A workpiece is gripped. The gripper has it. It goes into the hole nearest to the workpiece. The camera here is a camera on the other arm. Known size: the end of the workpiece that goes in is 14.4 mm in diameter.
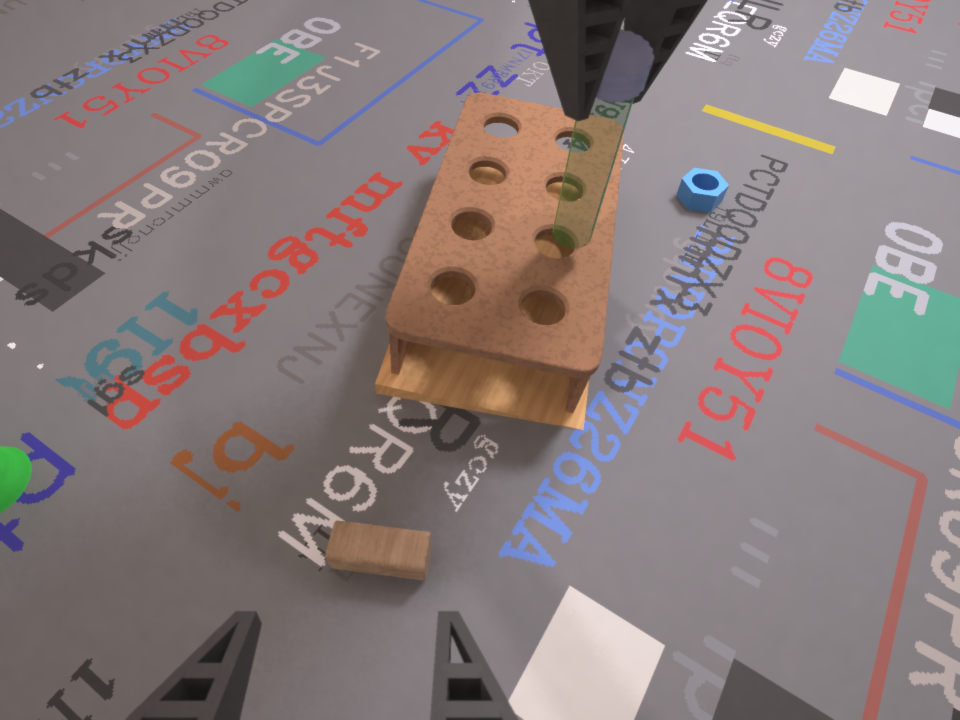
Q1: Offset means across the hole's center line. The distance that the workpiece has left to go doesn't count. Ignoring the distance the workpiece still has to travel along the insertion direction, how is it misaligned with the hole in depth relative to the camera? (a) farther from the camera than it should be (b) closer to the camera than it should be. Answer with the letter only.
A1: b

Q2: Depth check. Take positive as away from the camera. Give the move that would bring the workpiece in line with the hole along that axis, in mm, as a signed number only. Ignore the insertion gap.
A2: +3.5

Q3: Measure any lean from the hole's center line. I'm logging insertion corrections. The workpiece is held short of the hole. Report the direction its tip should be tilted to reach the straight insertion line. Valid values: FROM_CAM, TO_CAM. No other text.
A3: TO_CAM

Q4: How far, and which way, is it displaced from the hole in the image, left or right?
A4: 5.2 mm right

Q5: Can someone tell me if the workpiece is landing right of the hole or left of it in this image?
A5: It's landing right of it.

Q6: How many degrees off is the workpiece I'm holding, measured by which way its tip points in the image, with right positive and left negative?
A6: 2°

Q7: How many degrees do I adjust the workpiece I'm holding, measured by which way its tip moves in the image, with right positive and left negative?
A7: -2°
